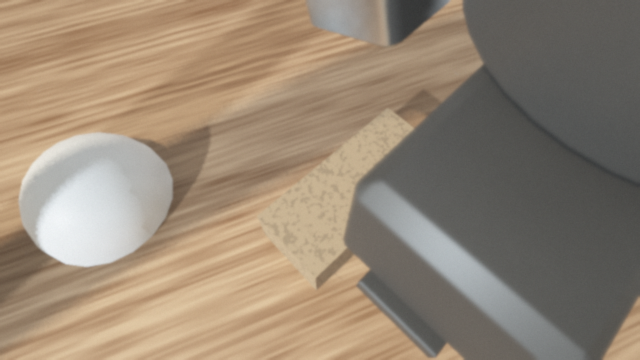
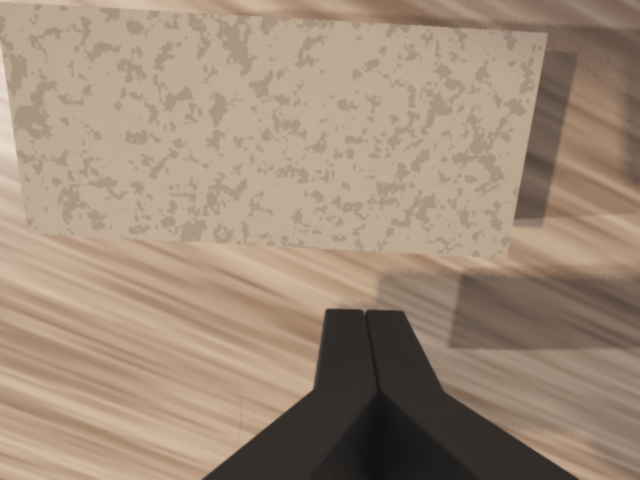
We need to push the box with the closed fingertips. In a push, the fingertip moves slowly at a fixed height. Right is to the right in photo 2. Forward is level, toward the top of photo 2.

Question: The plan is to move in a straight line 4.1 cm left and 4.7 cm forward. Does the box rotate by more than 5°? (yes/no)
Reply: yes

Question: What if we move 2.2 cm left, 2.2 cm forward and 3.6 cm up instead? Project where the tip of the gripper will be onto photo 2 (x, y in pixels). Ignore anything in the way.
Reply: (216, 358)

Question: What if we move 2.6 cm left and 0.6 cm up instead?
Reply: (238, 371)

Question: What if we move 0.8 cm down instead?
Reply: (358, 337)

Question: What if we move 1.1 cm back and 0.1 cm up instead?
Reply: (360, 402)
